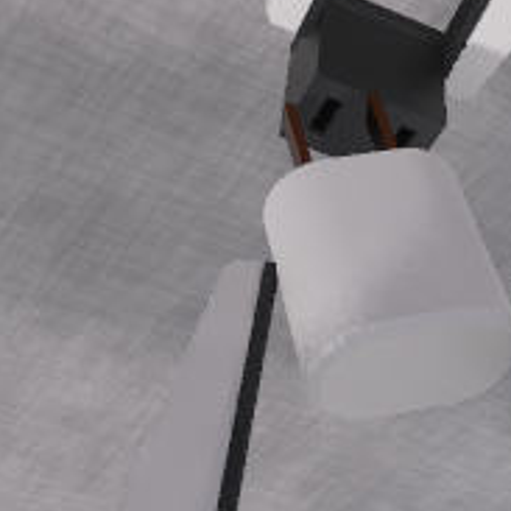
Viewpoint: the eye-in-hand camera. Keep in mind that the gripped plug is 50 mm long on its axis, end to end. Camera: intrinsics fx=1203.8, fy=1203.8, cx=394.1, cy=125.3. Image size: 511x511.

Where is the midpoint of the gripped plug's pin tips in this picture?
x=330, y=112

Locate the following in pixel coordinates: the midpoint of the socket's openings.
x=362, y=131

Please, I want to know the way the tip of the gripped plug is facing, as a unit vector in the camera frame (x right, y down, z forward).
[-0.25, -0.64, 0.73]

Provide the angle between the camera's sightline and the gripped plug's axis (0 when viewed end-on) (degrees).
42

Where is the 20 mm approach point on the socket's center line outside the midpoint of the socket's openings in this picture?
x=357, y=222

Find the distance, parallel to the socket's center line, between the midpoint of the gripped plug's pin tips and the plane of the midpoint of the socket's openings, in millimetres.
2.0 mm

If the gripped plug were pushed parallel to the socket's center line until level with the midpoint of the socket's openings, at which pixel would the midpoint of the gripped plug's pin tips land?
x=331, y=104

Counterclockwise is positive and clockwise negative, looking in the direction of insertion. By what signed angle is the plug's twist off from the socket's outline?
+24°

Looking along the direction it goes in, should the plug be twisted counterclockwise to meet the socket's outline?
No.

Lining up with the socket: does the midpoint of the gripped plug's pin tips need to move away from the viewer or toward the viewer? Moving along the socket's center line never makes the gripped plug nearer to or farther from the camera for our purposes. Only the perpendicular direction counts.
Away

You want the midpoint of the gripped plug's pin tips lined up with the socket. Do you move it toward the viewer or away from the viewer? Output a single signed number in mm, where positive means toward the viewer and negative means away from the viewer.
-5.1

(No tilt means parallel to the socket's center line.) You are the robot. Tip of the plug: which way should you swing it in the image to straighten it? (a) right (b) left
a

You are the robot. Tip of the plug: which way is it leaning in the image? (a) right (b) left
b

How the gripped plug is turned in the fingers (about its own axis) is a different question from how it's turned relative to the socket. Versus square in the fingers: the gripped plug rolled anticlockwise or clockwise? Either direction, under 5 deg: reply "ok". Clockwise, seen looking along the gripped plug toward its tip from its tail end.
ok

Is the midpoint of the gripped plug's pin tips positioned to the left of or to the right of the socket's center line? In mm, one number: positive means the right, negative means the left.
-5.1

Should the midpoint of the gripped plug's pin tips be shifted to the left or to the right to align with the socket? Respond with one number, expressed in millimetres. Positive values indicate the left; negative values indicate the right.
-5.1

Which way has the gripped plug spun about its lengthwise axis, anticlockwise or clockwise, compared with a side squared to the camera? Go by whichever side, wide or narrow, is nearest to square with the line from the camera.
Clockwise

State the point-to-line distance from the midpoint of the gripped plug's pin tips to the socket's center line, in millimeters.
7.2
